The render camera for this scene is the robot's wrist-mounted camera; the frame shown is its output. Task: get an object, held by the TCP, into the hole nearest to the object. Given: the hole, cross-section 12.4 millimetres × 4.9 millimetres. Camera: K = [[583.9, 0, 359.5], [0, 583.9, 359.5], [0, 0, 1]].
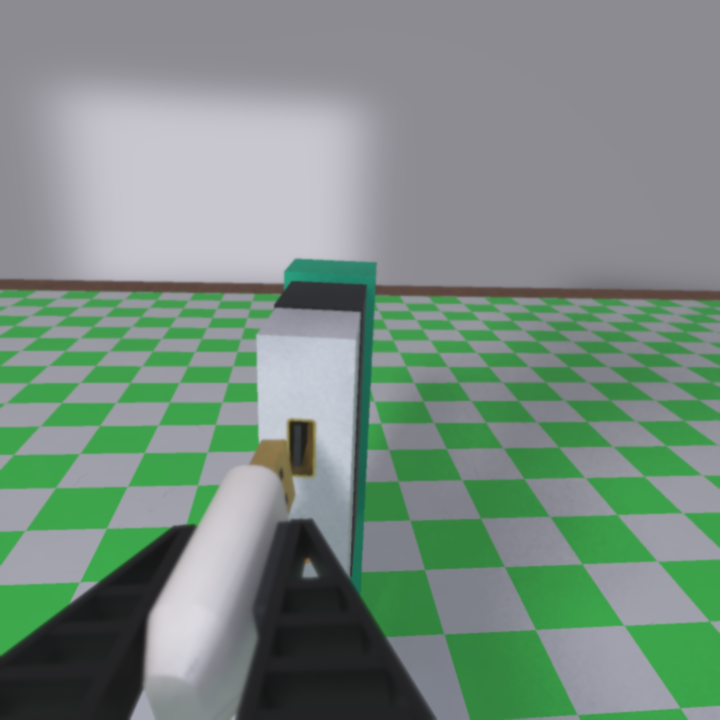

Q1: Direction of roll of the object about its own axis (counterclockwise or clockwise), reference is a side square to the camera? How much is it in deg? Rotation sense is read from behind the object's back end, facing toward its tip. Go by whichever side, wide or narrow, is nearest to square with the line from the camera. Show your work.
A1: Across its tip, its midline runs from [266, 467] to [291, 467]
Square to the camera, that would run from [267, 462] to [290, 472]
So it's rolled about 27° counterclockwise
Answer: counterclockwise, 27°
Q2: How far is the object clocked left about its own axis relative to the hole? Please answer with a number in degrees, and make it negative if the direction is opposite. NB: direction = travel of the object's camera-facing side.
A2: 7
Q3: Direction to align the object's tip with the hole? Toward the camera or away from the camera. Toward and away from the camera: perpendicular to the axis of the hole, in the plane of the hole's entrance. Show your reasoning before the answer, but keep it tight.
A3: Tip at [278, 467], hole at [301, 448]
Gap along the axis ≈ 15.9 mm
Pushed straight in, it lands at [292, 427]
Its miss has a component of 17.8 px toward the camera
Scale that way ≈ 4.38 px/mm
Offset = 17.8 / 4.38 = 4.1 mm
Answer: away
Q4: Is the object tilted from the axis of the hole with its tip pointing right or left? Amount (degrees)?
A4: right, 2°
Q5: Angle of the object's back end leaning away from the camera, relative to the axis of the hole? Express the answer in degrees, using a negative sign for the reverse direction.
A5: 6
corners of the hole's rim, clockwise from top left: [289, 420], [313, 421], [313, 475], [289, 474]
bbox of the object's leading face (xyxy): [260, 438, 296, 495]
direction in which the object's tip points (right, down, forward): [0.12, -0.42, 0.90]
